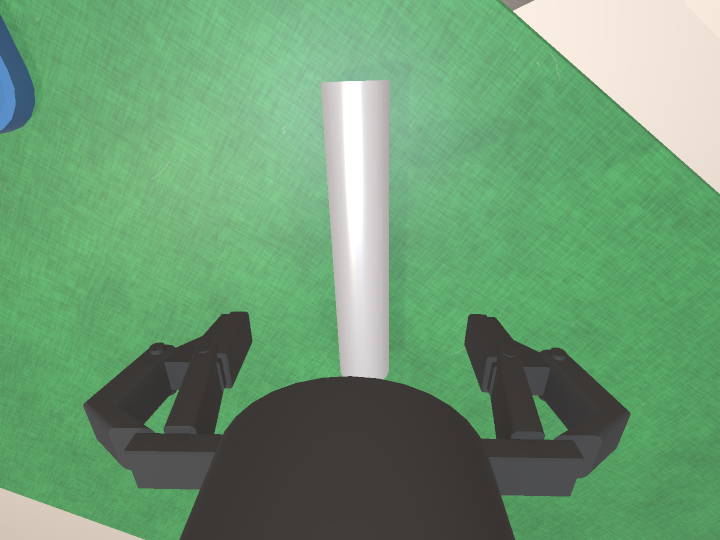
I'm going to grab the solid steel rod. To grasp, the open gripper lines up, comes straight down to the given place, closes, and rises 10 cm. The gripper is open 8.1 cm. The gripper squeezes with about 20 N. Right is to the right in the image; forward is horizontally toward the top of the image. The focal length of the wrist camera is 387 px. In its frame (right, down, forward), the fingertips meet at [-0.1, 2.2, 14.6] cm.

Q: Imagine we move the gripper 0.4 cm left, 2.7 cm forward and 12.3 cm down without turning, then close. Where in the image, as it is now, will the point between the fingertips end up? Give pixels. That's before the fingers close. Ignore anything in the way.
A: [355, 181]

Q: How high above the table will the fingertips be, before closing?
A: 3.1 cm

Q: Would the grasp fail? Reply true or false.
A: true
